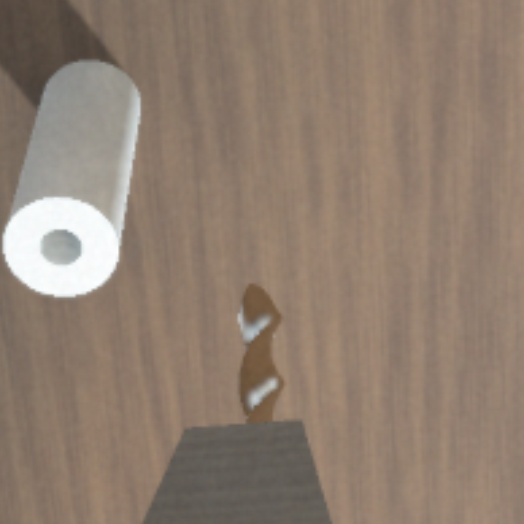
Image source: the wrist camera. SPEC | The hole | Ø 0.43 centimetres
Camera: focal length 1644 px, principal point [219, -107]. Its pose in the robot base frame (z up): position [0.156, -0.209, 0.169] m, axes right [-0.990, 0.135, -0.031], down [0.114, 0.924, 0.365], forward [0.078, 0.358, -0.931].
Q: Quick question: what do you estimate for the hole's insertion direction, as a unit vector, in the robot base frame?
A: [0.00, 0.00, -1.00]
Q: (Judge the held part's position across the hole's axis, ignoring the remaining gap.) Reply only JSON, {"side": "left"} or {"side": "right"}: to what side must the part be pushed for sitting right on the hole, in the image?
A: {"side": "left"}
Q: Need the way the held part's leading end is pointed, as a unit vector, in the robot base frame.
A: [0.02, 0.05, -1.00]
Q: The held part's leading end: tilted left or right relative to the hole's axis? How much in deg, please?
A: 0°
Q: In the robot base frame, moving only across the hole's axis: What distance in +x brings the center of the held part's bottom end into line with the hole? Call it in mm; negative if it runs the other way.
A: 20.2
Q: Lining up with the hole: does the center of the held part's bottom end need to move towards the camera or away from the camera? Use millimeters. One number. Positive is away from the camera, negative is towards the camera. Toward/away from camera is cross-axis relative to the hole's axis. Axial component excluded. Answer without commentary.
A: 4.4
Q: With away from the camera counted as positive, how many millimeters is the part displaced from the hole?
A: -4.4 mm
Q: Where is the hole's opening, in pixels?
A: [60, 247]
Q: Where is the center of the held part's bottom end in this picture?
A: [260, 299]
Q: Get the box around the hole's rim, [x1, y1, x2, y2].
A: [39, 229, 82, 265]
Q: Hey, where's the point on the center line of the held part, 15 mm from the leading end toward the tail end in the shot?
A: [262, 397]
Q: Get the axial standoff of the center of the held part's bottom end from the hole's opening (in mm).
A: 11.3 mm
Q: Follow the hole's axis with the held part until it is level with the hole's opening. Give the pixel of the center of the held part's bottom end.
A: [261, 231]
